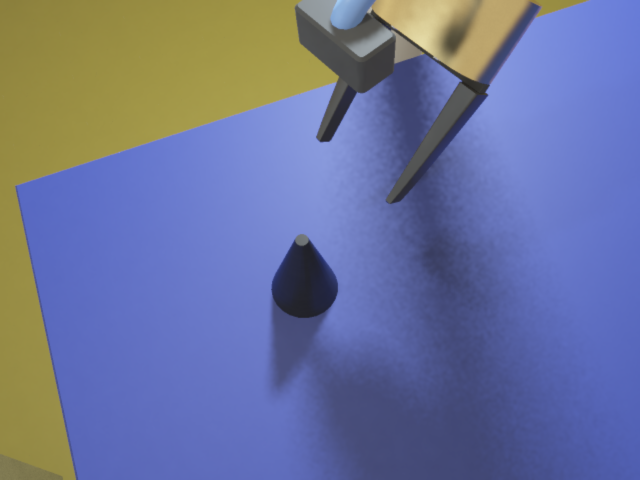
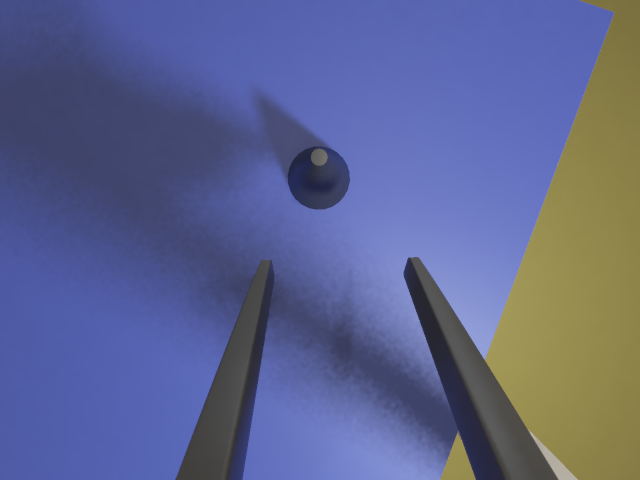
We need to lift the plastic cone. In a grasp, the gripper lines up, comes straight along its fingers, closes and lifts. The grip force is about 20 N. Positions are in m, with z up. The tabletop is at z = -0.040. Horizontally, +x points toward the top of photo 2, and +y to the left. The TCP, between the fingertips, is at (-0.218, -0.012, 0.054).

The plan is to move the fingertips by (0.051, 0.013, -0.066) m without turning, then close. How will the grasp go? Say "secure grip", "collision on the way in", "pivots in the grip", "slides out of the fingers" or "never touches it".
secure grip
